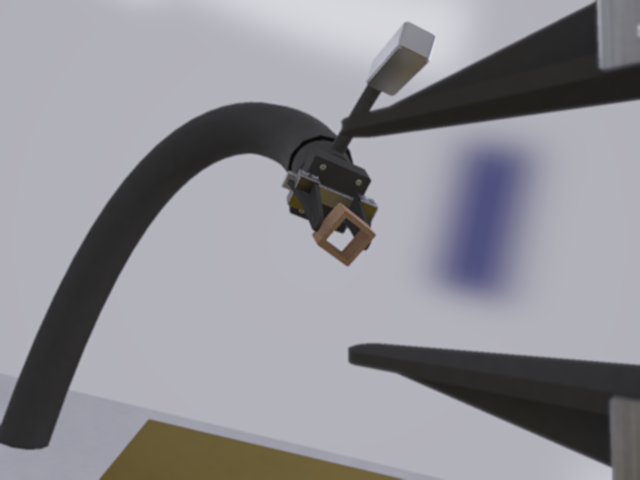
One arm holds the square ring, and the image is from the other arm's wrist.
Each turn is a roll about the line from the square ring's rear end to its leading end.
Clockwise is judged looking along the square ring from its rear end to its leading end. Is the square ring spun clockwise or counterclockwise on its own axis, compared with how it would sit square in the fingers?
Counterclockwise
